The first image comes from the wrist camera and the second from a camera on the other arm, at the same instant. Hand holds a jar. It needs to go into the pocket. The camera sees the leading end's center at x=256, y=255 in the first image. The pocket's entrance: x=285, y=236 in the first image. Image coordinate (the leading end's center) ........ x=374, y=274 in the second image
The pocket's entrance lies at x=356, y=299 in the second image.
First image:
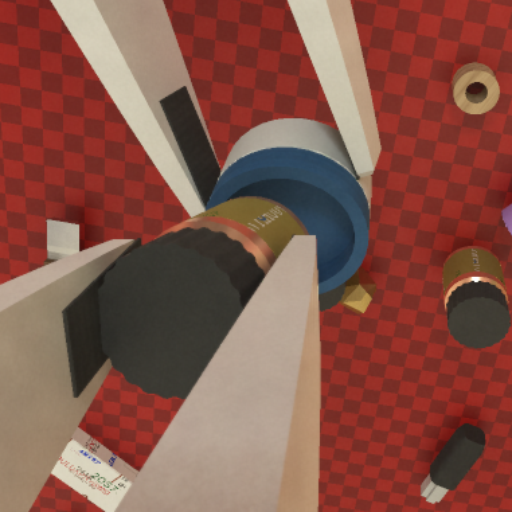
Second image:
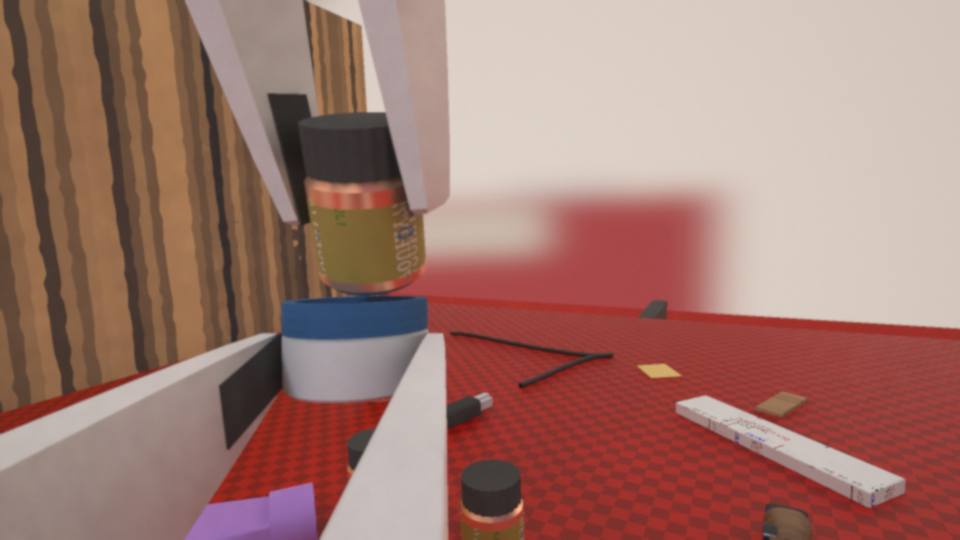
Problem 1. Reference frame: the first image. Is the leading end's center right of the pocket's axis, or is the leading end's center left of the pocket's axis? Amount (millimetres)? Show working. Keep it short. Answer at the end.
Leading end at x=256, y=255, pocket at x=285, y=236
Gap along the axis ≈ 6.8 mm
Pushed straight in, it lands at x=262, y=237
Its miss has a component of 22.6 px left
Scale that way ≈ 4.23 px/mm
Offset = 22.6 / 4.23 = 5.3 mm
Final answer: Left, 5.3 mm
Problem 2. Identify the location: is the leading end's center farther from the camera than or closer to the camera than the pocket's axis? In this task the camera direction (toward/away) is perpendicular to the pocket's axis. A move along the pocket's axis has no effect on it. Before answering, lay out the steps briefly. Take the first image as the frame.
The first image: leading end at x=256, y=255, pocket at x=285, y=236
The second image: leading end at x=374, y=274, pocket at x=356, y=299
Let g be the gap along the axis, d the offset away from the first image's camera, and s the offset to the right in the first image
s ≈ -5.3 mm
In the first image it looks 5.7 mm out along the axis: 0.63 g + 0.78 d + 0.02 s = 5.7
In the second image it looks 6.7 mm out along the axis: 1.0 g + 0.03 d + 0.04 s = 6.7
Solving: g = 6.9 mm, d = 1.9 mm
Final answer: Farther
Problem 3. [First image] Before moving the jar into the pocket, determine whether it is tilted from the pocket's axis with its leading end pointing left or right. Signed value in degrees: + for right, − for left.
15
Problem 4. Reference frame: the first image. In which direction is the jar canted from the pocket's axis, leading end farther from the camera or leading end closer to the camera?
Farther
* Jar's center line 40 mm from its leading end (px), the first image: x=174, y=318
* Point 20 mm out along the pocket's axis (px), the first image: x=272, y=294
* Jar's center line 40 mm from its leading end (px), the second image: x=357, y=126
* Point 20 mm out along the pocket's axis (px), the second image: x=355, y=228
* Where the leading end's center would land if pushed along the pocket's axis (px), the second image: x=375, y=299
